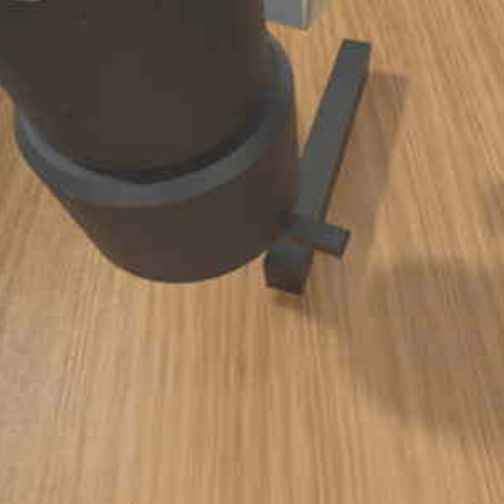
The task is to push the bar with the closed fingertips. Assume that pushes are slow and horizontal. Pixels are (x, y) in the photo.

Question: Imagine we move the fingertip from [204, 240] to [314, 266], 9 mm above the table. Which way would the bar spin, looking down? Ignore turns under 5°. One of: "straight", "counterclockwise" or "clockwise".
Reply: counterclockwise
